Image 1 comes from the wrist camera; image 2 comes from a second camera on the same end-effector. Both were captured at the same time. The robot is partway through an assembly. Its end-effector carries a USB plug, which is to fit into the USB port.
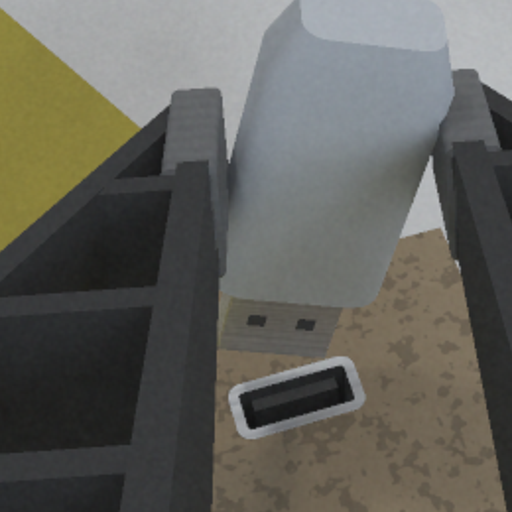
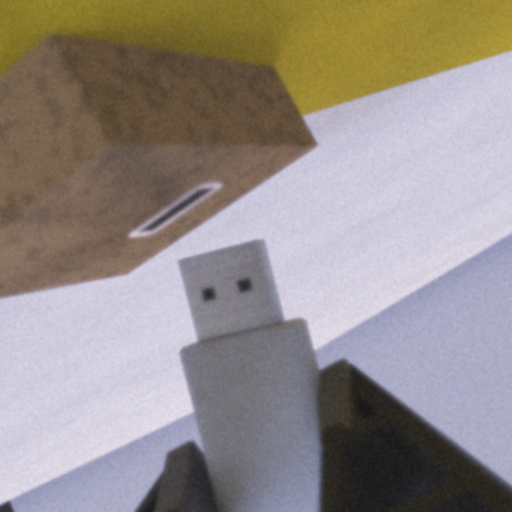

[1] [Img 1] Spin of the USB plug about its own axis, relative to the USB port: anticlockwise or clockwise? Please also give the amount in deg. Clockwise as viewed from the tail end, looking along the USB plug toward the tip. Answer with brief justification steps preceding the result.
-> Across its tip, its midline runs from (215, 333) to (323, 342)
Matched to the USB port, that would run from (217, 344) to (321, 331)
So it's rolled about 13° clockwise
Answer: 13 degrees clockwise

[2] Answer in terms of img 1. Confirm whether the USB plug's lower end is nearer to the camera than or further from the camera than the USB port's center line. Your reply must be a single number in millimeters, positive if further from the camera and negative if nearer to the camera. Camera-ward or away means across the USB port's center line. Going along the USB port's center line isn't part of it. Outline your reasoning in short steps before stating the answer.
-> Img 1: tip at (269, 337), USB port at (296, 397)
Img 2: tip at (220, 249), USB port at (175, 210)
Let g be the gap along the axis, d the offset away from img 1's camera, and s the offset to the right in img 1
s ≈ -2.1 mm
In img 1 it looks 6.5 mm out along the axis: 0.51 g + 0.86 d + 0.01 s = 6.5
In img 2 it looks 7.8 mm out along the axis: 0.98 g + 0.21 d + 0.07 s = 7.8
Solving: g = 7.4 mm, d = 3.2 mm
Answer: +3.2

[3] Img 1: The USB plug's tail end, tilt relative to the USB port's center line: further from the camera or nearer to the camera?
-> Further

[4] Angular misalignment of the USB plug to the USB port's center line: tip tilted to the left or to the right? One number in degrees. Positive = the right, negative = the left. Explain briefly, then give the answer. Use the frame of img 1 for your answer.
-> Tip at (269, 337)
30 mm back along its center line: (330, 151)
If it were straight, that would be at (248, 167)
The difference has a component of 83.6 px to the right
At about 10.37 px/mm, that's 83.6 / 10.37 = 8.1 mm
Its tail end leans asin(8.1 / 30) = 16° that way, so its tip points to the left
Answer: -16
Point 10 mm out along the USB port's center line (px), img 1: (291, 348)
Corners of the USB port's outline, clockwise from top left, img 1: (237, 394), (343, 364), (355, 400), (248, 431)
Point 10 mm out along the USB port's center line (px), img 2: (208, 272)
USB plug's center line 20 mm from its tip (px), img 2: (255, 387)
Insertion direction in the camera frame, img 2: [-0.46, -0.87, 0.16]
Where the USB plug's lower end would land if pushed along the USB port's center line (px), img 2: (196, 203)
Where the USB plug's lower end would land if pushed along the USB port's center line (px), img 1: (274, 374)
